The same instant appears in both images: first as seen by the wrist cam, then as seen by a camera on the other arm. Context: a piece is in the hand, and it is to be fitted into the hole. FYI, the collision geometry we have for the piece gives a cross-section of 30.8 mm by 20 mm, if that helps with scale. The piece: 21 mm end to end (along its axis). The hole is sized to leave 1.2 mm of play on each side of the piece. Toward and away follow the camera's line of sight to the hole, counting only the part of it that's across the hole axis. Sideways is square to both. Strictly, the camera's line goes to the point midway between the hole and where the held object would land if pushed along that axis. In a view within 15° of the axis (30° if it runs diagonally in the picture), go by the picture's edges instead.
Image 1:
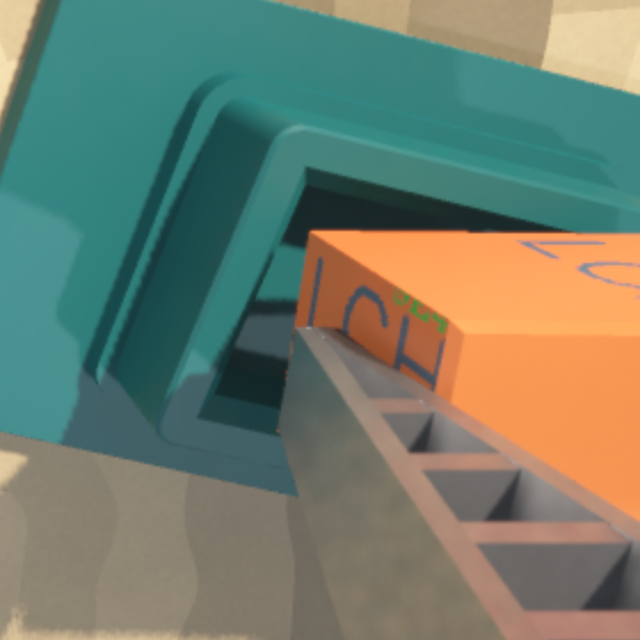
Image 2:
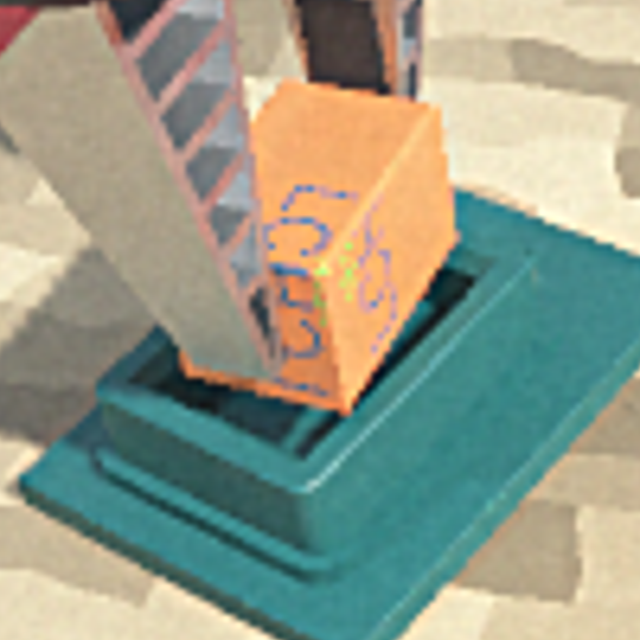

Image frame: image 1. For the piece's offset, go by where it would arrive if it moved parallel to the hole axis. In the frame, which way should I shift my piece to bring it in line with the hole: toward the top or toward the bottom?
bottom
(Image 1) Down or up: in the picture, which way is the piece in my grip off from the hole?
up
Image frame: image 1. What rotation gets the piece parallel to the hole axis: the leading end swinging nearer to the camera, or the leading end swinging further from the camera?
nearer
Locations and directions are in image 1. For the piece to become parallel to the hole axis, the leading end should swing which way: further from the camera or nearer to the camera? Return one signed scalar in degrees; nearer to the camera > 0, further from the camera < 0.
+3
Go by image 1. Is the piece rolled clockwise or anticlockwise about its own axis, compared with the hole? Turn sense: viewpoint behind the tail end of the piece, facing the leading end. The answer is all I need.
anticlockwise
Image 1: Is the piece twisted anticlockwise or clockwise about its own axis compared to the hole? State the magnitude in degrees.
anticlockwise, 14°
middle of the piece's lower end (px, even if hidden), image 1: [459, 333]
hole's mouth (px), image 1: [432, 340]
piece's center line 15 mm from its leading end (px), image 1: [587, 415]
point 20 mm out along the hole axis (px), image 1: [606, 462]
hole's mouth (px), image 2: [314, 320]
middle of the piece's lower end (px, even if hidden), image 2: [325, 309]
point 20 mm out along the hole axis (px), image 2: [282, 186]
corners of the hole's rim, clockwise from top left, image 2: [150, 375], [330, 209], [476, 265], [297, 445]
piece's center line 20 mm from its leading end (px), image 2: [301, 171]
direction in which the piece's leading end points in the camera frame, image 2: [0.08, 0.78, 0.63]
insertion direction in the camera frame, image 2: [0.12, 0.76, 0.64]
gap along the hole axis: 2.5 mm
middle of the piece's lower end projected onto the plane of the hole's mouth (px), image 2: [328, 325]
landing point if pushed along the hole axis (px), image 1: [441, 320]
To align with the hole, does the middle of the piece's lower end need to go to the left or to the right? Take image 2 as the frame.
left
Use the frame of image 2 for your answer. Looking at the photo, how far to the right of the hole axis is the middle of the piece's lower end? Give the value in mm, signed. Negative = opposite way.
+1.4
